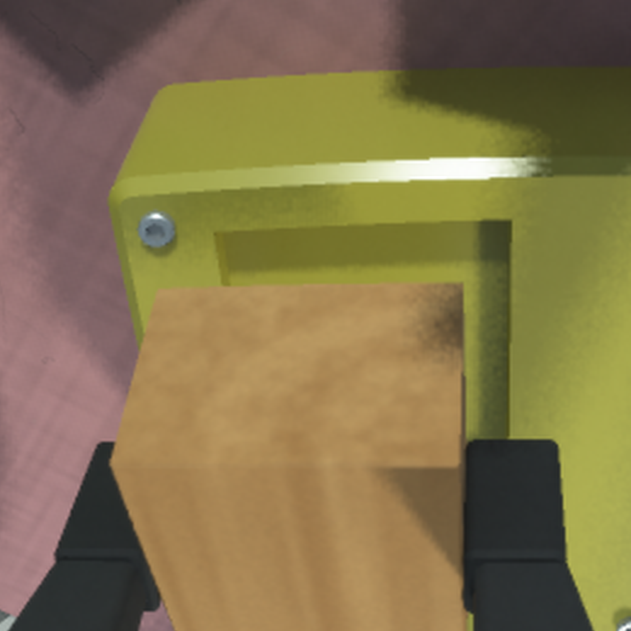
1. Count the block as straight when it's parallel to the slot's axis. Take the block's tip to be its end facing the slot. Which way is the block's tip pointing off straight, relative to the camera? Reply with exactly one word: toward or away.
toward
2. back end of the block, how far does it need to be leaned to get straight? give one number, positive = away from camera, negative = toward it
-9°
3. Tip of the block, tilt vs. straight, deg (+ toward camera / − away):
9°
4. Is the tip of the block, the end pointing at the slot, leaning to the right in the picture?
Yes
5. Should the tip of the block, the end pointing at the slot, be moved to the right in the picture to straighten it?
No
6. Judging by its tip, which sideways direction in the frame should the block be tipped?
Left
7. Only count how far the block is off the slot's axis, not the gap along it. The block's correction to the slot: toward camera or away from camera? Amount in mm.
Away from camera, 8.2 mm.
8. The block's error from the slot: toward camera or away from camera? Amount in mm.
Toward camera, 8.2 mm.
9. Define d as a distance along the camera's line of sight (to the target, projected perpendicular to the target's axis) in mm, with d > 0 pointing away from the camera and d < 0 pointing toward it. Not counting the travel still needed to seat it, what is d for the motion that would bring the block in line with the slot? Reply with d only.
8.2
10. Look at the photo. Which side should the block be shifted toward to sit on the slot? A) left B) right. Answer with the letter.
B
